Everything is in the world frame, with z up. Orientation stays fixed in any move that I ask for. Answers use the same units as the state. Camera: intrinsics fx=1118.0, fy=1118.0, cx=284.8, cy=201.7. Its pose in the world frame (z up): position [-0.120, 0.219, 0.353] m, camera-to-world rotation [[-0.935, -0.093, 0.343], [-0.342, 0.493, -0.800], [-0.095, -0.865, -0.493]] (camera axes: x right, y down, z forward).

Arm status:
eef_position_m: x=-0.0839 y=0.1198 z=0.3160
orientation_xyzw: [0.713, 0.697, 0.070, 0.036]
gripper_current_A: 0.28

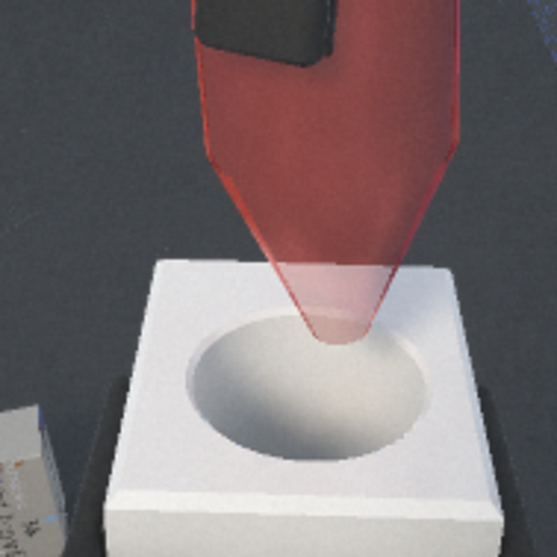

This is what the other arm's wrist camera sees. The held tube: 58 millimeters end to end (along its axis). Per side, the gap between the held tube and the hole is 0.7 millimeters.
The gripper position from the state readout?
x=-0.0839 y=0.1198 z=0.3160

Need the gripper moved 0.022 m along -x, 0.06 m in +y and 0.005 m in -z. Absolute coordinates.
x=-0.1059 y=0.1798 z=0.3110

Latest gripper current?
0.28 A
